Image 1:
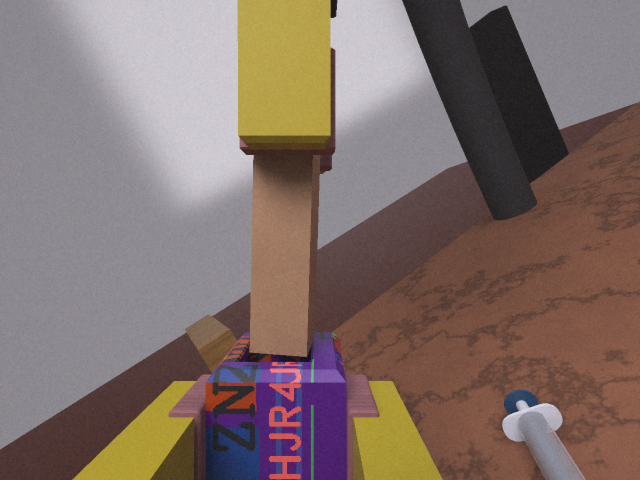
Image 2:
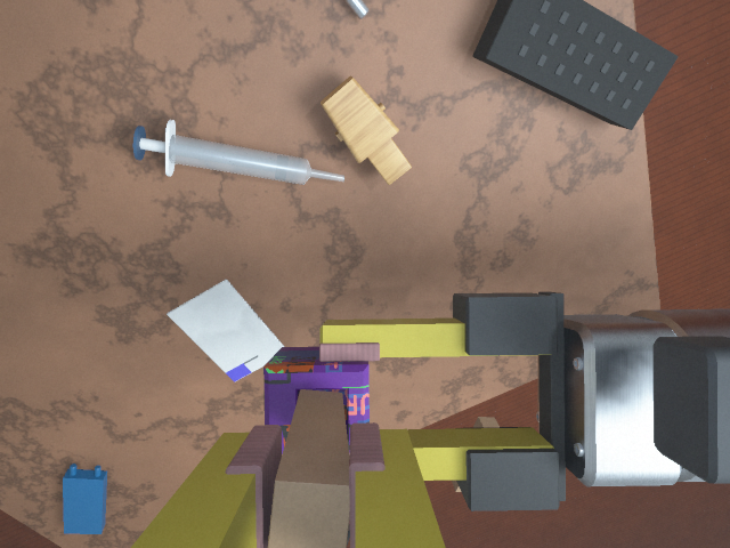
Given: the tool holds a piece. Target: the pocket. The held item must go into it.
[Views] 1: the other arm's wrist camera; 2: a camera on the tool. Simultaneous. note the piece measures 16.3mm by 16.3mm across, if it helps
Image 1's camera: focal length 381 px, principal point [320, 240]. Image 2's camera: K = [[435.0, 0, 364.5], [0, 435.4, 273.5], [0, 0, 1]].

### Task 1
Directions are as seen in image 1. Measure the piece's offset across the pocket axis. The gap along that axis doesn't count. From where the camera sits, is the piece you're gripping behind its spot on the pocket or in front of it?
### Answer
Behind
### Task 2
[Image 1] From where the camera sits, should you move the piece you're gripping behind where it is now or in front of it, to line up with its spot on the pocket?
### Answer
In front
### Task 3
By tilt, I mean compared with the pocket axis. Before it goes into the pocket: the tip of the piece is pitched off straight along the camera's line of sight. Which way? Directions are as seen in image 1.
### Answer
Away from the lens
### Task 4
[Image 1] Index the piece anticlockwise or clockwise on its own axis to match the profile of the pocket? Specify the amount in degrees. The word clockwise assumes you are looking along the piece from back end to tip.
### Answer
6.8° anticlockwise
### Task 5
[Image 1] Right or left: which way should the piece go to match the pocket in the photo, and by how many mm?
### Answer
Left, 2 mm
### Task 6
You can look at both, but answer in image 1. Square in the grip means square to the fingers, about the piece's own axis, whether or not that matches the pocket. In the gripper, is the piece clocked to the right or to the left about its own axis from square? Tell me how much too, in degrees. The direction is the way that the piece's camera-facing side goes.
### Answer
6.7° left
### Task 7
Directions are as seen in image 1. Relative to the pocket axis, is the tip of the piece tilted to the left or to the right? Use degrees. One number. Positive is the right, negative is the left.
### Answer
-1.5
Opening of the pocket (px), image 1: [278, 350]
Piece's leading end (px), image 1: [284, 345]
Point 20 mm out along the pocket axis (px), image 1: [277, 283]
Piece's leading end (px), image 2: [319, 411]
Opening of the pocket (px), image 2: [322, 415]
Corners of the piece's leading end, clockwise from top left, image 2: [300, 389], [342, 392], [337, 434], [296, 431]
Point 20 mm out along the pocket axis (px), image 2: [318, 434]
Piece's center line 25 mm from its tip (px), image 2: [317, 433]
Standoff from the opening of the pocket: 1 mm
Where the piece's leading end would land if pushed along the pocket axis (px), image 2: [319, 410]
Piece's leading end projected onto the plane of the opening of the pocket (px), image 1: [284, 349]
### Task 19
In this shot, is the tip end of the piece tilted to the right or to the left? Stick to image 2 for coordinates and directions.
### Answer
It's tilted to the left.
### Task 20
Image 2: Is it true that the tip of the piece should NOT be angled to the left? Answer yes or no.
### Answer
yes
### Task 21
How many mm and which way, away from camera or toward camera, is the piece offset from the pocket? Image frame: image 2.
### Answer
1 mm toward the camera.
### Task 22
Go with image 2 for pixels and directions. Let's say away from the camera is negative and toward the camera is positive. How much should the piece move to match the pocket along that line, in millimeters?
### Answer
-1 mm
